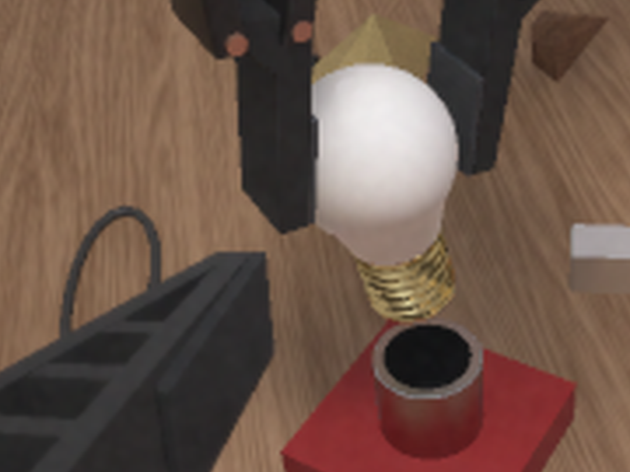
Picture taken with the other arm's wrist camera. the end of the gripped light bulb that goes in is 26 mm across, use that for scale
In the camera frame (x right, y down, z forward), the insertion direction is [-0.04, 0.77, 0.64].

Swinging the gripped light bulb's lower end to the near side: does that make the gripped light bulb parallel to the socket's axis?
Yes

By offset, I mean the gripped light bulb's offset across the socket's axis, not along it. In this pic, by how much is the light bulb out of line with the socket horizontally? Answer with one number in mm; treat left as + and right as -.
+2.8 mm

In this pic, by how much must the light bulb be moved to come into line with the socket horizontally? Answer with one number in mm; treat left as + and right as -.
-2.8 mm

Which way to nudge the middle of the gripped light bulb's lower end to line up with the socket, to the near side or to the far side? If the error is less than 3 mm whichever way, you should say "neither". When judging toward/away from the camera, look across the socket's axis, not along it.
Near side

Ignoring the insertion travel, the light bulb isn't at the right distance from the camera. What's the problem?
It's too far from the camera.

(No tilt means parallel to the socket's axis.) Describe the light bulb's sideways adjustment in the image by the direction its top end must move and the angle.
Right, 10°

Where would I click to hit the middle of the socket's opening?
(427, 356)

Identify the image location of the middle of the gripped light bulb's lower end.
(413, 290)

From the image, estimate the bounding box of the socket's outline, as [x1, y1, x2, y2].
[383, 324, 471, 389]

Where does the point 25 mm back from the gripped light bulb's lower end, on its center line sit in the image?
(394, 231)

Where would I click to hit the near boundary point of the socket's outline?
(429, 389)

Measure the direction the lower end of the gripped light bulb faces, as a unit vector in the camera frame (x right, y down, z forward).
[0.12, 0.69, 0.72]

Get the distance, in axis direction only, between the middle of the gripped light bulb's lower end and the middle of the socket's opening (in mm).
22.4

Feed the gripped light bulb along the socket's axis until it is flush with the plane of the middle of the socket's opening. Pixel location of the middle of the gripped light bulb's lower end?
(417, 343)

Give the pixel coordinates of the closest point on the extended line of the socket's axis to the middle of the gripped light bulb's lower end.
(424, 302)
